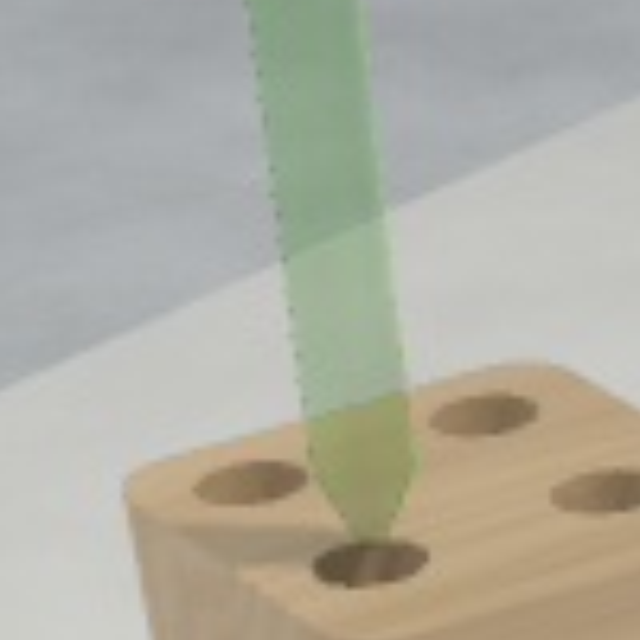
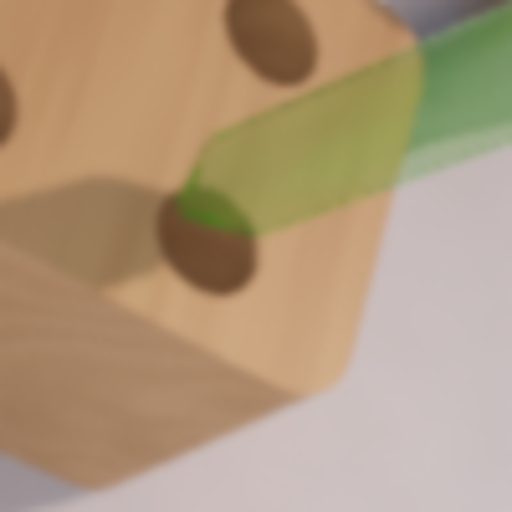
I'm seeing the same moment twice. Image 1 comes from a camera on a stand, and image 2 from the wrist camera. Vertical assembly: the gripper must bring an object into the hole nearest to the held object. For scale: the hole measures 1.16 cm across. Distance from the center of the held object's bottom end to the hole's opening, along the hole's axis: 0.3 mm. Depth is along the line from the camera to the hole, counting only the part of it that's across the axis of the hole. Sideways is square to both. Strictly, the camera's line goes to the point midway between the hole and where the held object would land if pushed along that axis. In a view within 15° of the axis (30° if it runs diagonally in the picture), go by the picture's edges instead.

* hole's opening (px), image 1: (370, 563)
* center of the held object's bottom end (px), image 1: (373, 544)
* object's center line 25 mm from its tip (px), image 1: (344, 321)
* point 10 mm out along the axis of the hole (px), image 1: (354, 469)
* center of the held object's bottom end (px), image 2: (186, 205)
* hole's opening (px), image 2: (208, 240)
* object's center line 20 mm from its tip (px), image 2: (315, 153)
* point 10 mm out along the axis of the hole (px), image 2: (260, 207)
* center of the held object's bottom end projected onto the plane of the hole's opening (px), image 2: (184, 206)
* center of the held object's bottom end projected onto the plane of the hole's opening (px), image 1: (373, 547)
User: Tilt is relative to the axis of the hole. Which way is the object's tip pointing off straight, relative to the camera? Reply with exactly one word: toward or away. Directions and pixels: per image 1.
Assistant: away
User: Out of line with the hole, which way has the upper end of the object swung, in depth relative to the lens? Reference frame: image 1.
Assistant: Toward the lens
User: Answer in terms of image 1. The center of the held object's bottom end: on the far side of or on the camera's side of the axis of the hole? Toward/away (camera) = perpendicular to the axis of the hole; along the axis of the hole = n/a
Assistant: far side
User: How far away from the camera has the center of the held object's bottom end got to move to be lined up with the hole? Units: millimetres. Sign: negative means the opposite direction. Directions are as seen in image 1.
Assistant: -3.9
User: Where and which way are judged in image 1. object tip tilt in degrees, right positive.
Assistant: -2
